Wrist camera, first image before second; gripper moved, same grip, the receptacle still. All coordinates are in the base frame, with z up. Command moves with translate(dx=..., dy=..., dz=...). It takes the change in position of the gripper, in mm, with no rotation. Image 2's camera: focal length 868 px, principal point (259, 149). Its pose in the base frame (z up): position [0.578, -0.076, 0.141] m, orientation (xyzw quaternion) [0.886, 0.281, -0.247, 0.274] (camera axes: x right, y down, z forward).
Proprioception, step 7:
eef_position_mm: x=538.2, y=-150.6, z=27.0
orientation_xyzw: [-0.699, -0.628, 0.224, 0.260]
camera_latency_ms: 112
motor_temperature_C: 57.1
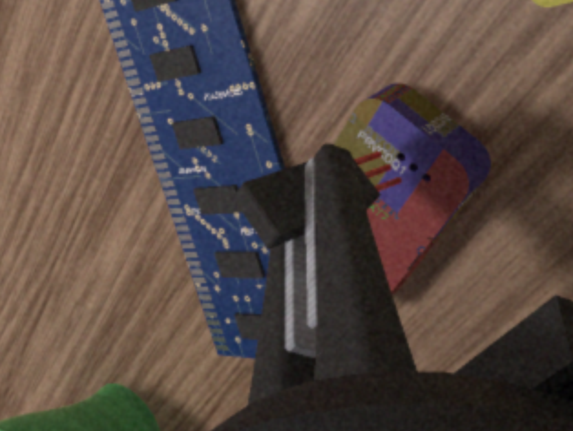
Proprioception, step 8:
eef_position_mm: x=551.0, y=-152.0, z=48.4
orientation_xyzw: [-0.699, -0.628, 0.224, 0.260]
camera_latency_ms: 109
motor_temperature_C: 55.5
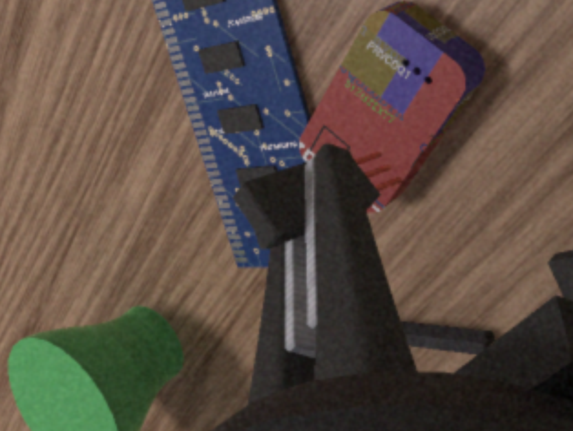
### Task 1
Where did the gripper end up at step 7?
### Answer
x=538.2, y=-150.6, z=27.0
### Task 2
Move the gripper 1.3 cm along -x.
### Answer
translate(dx=-13.0, dy=0.0, dz=0.0)
